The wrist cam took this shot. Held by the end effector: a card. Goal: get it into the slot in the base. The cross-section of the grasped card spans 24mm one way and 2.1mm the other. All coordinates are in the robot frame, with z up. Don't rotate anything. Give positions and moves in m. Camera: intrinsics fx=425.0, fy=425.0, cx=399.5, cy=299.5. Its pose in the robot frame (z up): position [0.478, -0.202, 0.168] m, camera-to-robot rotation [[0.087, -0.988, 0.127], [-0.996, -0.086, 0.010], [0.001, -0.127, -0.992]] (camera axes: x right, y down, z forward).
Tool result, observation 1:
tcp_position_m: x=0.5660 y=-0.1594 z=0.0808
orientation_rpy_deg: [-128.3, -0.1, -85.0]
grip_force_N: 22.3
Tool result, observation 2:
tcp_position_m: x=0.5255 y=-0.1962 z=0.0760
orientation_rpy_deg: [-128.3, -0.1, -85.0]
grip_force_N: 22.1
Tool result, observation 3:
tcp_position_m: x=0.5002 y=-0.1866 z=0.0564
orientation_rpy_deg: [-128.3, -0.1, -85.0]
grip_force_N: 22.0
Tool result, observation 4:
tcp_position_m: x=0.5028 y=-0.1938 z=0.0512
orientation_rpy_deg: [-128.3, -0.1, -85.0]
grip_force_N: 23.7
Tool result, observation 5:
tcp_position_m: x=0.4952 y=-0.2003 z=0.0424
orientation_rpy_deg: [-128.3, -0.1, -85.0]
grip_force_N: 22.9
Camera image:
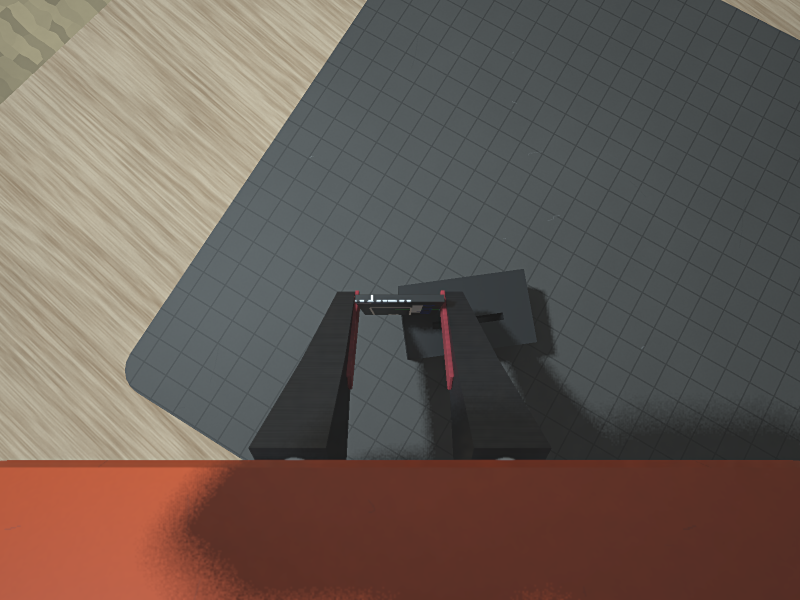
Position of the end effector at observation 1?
x=0.5660 y=-0.1594 z=0.0808
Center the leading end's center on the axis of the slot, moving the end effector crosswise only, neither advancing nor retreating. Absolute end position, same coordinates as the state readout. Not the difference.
x=0.4941 y=-0.2237 z=0.0424
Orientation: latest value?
[-128.3, -0.1, -85.0]
